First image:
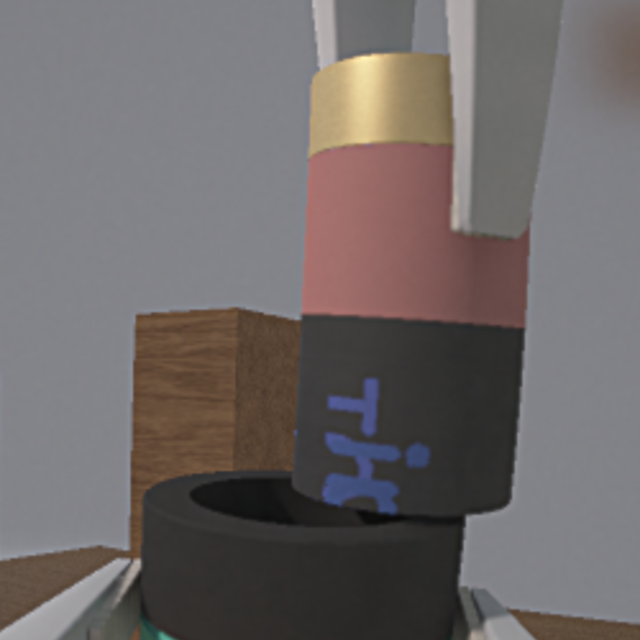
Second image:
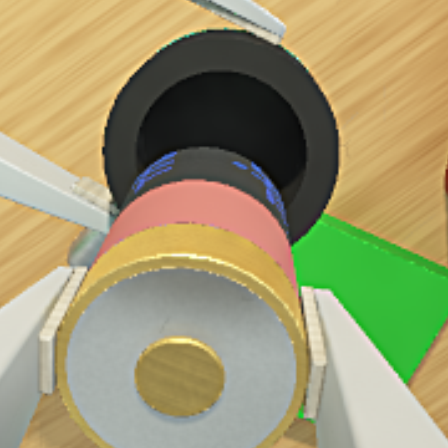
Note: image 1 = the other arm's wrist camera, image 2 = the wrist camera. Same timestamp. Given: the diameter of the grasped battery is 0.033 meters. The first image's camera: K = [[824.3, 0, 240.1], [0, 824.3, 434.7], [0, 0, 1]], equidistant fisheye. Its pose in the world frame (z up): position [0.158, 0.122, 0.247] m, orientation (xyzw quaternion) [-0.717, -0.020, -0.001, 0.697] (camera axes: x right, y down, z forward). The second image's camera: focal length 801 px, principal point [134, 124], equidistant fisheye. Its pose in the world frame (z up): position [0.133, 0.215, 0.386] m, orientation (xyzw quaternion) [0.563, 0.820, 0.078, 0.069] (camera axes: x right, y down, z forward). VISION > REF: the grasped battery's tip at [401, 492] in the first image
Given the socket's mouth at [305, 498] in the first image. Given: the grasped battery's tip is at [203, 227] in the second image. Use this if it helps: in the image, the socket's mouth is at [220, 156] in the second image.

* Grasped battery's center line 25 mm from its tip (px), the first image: [413, 324]
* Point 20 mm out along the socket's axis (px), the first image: [313, 361]
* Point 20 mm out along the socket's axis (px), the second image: [218, 182]
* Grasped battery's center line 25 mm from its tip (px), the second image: [196, 273]
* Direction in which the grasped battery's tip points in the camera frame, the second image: [0.13, -0.19, 0.97]
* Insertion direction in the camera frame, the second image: [0.13, -0.19, 0.97]
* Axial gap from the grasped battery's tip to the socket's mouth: 1.2 mm
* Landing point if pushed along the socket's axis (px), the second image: [203, 225]
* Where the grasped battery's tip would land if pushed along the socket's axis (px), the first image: [400, 500]

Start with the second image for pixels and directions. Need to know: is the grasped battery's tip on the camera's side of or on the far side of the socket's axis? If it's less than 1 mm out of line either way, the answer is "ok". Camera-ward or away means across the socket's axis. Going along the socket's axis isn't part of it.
Far side
